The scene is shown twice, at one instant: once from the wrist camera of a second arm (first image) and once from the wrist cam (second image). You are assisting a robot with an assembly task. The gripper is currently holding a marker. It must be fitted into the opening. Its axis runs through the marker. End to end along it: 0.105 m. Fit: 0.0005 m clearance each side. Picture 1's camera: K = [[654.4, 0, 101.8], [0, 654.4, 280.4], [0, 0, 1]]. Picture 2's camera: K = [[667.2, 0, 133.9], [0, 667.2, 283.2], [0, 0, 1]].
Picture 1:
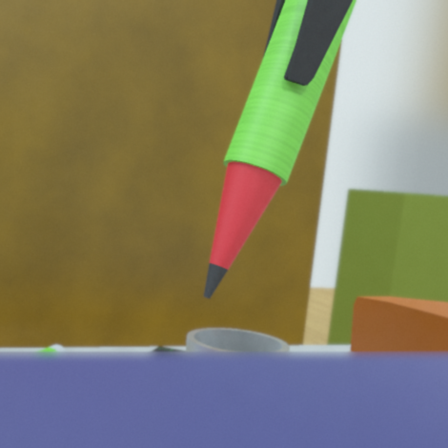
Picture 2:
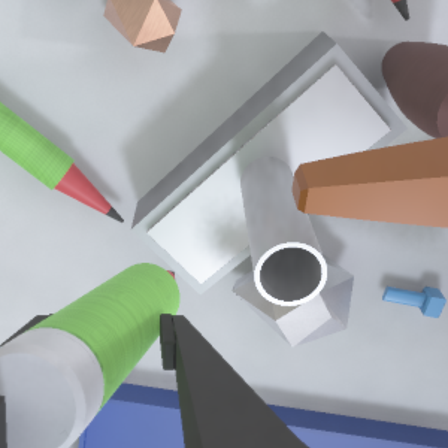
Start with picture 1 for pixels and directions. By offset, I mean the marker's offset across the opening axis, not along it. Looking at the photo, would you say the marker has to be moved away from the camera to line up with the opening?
No
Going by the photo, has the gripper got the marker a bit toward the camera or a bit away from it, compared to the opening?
A bit away from the camera, 32.3 mm.
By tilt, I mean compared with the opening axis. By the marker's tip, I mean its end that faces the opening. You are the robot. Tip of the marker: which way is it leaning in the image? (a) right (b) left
b
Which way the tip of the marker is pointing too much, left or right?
It points too much to the left.
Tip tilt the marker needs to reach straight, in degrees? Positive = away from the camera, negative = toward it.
+13°
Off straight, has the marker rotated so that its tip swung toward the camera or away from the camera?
Toward the camera
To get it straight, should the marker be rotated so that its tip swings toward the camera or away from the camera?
Away from the camera
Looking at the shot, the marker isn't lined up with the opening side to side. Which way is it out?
Left
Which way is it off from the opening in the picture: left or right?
Left
